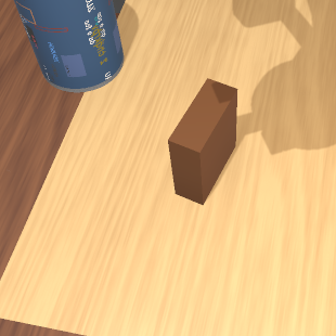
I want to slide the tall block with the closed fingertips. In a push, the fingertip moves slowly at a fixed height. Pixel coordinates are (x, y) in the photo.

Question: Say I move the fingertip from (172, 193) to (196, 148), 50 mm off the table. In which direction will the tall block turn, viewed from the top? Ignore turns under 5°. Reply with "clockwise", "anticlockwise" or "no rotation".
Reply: no rotation
